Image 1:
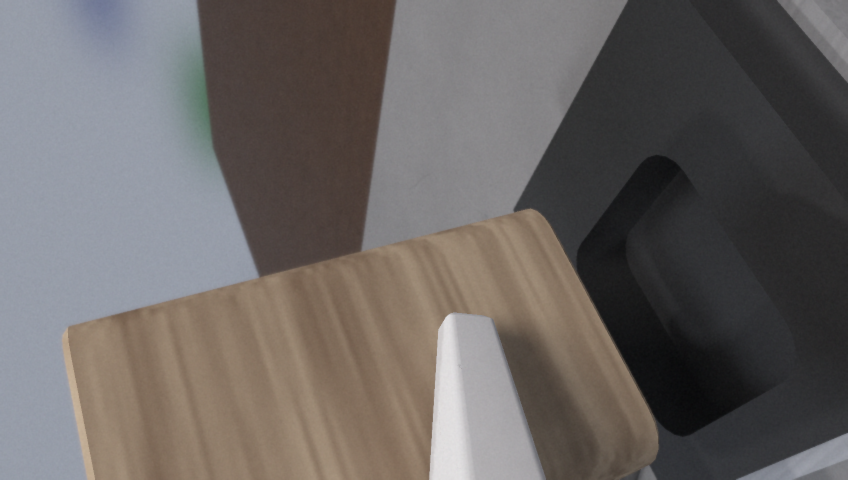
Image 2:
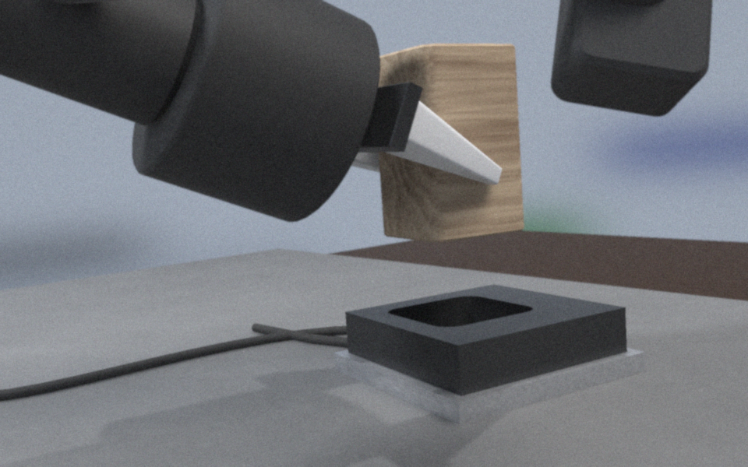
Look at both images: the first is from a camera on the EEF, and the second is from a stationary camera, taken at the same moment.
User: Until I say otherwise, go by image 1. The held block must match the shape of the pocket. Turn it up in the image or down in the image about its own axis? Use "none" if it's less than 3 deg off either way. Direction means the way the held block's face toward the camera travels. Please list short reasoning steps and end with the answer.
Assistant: Across its tip, its midline runs from (499, 260) to (606, 479)
Matched to the pocket, that would run from (498, 262) to (608, 478)
So it's rolled about 1° down in the image
=> none
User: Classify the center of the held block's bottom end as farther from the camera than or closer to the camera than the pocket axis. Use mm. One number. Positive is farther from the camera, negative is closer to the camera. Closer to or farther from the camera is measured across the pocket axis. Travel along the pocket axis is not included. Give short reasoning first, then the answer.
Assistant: Image 1: tip at (549, 362), pocket at (665, 302)
Image 2: tip at (452, 233), pocket at (459, 310)
Let g be the gap along the axis, d the offset away from image 1's camera, and s the offset downward in image 1
s ≈ 3.7 mm
In image 1 it looks 22.6 mm out along the axis: 0.79 g + 0.61 d - 0.01 s = 22.6
In image 2 it looks 31.6 mm out along the axis: 0.98 g + 0.19 d - 0.08 s = 31.6
Solving: g = 33.9 mm, d = -6.7 mm
=> -6.7
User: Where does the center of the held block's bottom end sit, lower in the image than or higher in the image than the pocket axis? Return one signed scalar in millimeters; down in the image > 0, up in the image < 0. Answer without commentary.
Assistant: 3.7
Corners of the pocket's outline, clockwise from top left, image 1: (660, 136), (814, 364), (670, 446), (567, 261)
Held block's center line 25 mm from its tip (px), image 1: (423, 406)
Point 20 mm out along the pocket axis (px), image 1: (586, 328)
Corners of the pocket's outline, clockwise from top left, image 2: (380, 311), (469, 294), (541, 308), (445, 329)
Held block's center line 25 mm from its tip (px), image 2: (449, 172)
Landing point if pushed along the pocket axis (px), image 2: (457, 314)
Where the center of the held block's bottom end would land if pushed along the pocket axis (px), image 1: (694, 311)
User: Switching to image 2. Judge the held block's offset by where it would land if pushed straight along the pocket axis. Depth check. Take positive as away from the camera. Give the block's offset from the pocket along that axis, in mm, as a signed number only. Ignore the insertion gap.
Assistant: -8.2
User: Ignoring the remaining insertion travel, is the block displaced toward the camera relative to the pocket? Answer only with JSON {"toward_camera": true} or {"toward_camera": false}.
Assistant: {"toward_camera": true}
